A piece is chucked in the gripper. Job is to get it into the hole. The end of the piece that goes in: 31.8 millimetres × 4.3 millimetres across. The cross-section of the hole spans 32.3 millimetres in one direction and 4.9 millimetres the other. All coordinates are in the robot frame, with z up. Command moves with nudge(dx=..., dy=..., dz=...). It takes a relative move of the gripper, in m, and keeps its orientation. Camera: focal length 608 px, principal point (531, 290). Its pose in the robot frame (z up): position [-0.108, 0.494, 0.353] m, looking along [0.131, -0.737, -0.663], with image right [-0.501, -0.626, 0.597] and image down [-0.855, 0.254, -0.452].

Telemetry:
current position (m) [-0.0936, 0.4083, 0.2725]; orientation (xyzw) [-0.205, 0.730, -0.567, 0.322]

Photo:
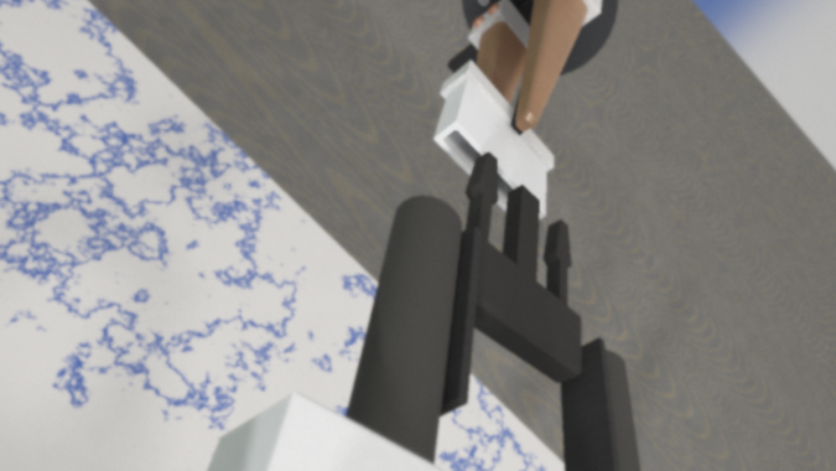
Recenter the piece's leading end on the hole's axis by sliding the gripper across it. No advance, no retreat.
nudge(dx=0.0005, dy=0.0032, dz=-0.0115)
